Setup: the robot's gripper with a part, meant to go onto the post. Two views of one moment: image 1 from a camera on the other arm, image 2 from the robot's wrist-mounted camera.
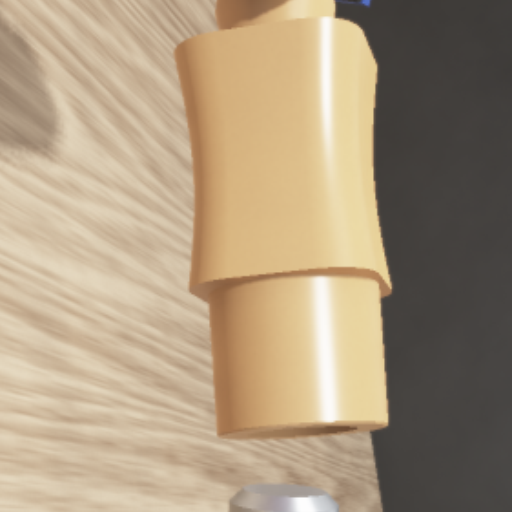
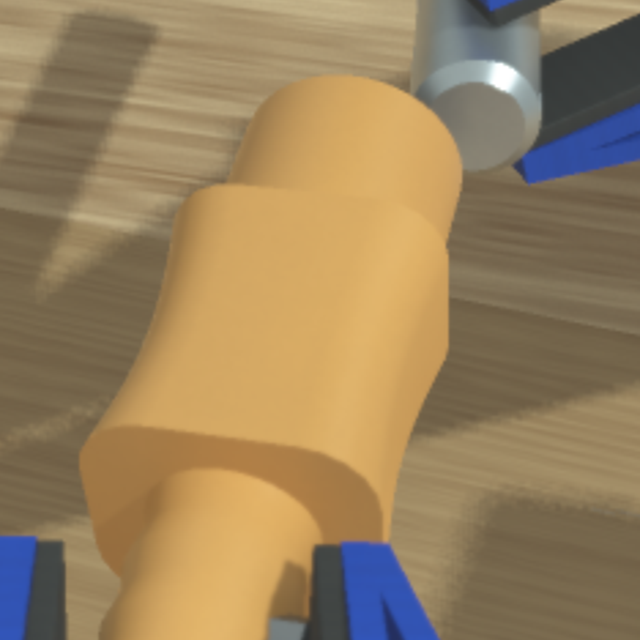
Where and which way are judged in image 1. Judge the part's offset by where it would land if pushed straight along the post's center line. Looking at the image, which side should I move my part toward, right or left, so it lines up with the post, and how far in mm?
Left, 1.8 mm
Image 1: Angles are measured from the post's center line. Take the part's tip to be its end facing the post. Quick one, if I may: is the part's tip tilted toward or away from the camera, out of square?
Toward
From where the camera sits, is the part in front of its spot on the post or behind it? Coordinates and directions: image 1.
behind
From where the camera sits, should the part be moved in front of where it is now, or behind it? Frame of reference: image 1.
in front
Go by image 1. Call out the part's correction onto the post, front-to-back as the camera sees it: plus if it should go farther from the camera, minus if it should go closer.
-12.0 mm
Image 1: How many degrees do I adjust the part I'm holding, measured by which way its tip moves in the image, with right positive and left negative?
-7°
